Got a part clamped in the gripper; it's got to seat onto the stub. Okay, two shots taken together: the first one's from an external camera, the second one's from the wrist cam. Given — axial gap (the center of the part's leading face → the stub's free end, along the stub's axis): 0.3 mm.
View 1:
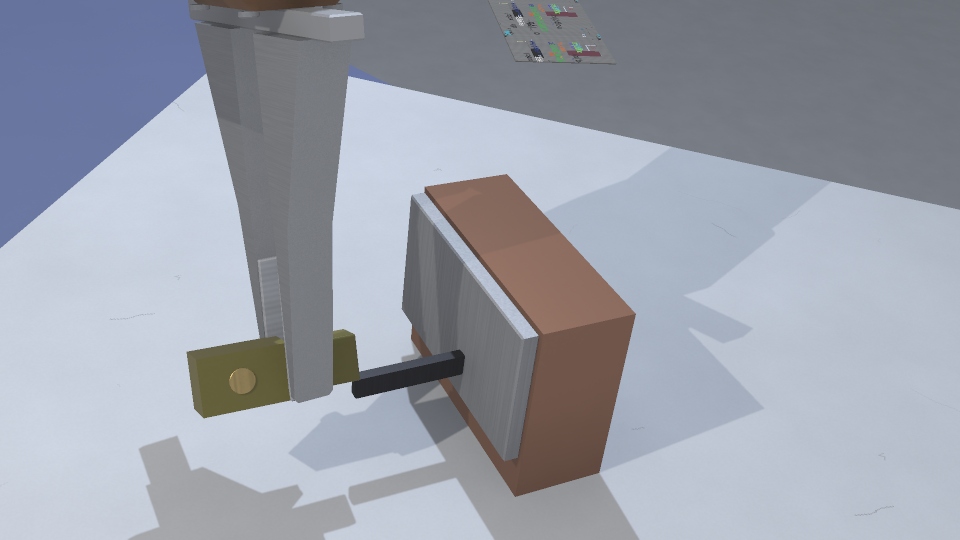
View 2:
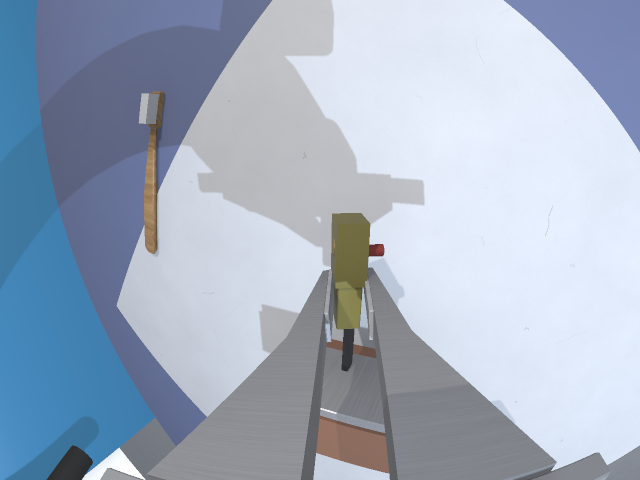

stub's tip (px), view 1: (353, 386)
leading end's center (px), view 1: (352, 354)
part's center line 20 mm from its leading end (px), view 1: (282, 367)
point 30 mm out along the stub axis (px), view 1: (249, 409)
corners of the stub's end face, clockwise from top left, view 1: (352, 375), (355, 380), (354, 397), (351, 391)
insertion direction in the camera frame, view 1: [0.89, -0.17, 0.41]
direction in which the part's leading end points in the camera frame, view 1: [0.89, -0.15, 0.42]
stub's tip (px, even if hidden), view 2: (350, 309)
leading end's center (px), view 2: (345, 320)
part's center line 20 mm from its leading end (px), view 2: (347, 277)
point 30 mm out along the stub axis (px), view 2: (353, 245)
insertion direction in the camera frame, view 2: [-0.01, 0.96, 0.29]
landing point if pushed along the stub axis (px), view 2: (345, 321)
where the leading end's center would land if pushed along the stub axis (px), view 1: (353, 354)
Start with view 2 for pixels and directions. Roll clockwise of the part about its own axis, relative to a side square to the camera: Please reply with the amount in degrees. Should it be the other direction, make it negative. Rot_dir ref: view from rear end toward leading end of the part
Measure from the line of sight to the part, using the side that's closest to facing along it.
-10
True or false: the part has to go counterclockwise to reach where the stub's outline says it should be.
False.
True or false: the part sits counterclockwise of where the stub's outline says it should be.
True.
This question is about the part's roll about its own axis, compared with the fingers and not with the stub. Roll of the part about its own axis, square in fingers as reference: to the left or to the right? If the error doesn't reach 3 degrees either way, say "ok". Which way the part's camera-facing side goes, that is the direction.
right
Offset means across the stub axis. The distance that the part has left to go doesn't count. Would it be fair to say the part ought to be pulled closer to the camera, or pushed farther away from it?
pushed
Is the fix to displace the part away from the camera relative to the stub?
Yes
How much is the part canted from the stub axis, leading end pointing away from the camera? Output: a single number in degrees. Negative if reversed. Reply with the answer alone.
1
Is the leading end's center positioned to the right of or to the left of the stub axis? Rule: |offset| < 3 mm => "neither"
neither
